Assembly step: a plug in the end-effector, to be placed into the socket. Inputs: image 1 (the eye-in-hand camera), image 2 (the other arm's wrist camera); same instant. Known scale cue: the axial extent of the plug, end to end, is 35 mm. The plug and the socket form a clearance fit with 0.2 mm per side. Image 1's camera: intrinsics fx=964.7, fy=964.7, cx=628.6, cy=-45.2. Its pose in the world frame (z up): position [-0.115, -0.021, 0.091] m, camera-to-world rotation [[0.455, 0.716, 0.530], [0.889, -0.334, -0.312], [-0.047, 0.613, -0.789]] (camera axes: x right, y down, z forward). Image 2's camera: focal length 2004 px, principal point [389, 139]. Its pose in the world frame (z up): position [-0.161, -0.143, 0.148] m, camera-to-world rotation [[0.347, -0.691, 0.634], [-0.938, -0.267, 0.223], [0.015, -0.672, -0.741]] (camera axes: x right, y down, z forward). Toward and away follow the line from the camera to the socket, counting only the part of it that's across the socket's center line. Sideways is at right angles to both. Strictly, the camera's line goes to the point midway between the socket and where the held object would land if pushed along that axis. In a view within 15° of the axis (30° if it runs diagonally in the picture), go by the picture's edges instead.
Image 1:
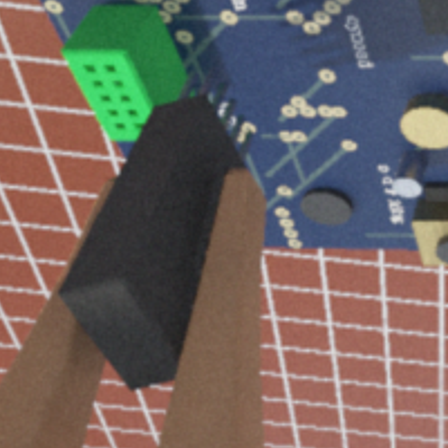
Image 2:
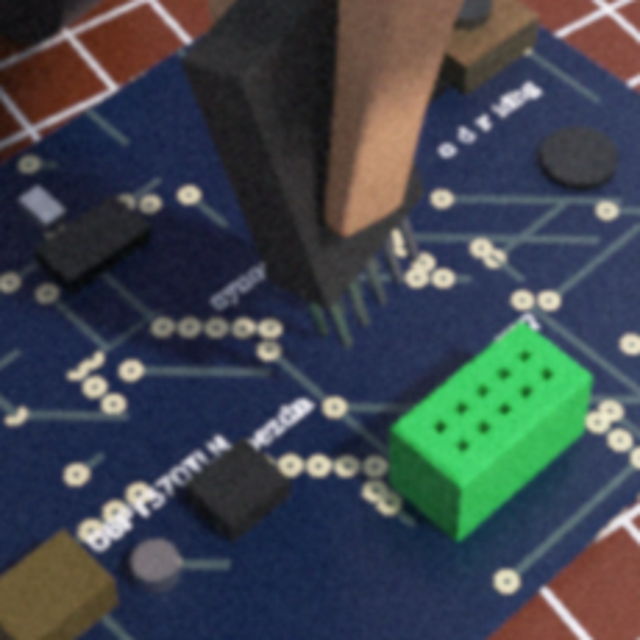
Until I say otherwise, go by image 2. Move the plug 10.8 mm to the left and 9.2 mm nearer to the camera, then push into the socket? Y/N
No. That move goes the wrong way. Swing the plug's rear end 13° to the right, pivoting on its leading end. Turn it 10° clockwise, as seen from its rear end. Move the plug 10.8 mm to the right and 9.2 mm nearer to the camera. Then guide it straight in.
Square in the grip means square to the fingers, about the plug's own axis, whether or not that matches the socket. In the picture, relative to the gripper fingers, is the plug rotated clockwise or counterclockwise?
It's rotated counterclockwise.
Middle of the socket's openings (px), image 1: [115, 99]
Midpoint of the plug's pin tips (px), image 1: [223, 103]
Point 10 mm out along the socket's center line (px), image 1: [75, 162]
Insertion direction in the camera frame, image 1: [0.05, -0.61, 0.79]
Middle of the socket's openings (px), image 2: [492, 399]
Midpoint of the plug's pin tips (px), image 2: [369, 296]
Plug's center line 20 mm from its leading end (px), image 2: [314, 140]
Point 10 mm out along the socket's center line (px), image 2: [499, 326]
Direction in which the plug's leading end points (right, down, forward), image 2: [0.21, 0.67, 0.72]
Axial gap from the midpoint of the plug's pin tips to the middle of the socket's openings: 1.1 mm
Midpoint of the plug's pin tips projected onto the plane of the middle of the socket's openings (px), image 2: [369, 304]
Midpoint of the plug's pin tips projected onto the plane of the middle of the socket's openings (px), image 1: [226, 97]
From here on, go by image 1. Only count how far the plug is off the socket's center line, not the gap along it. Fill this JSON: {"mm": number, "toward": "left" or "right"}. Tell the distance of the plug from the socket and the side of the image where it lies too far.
{"mm": 11.1, "toward": "right"}
